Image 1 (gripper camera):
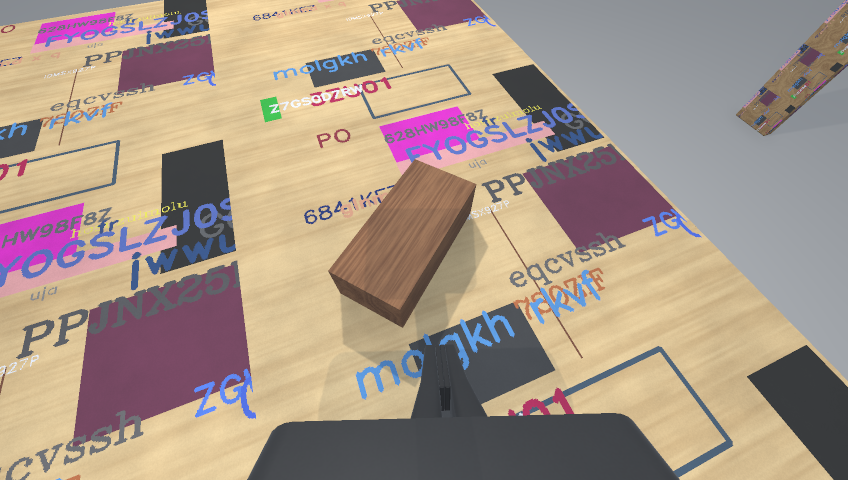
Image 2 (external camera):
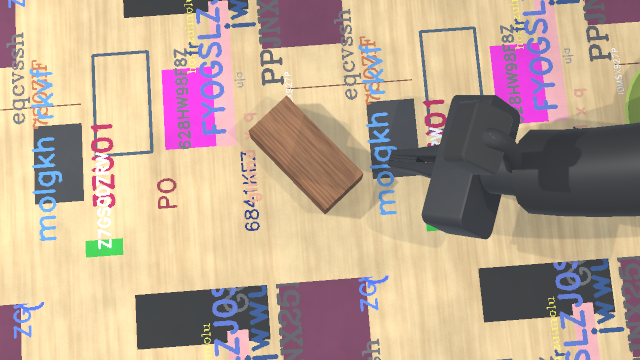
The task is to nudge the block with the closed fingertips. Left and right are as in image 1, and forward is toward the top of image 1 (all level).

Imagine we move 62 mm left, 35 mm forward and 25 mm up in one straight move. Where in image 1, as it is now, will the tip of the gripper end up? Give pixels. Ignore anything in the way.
(319, 273)

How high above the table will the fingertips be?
52 mm

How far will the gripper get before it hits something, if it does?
All the way
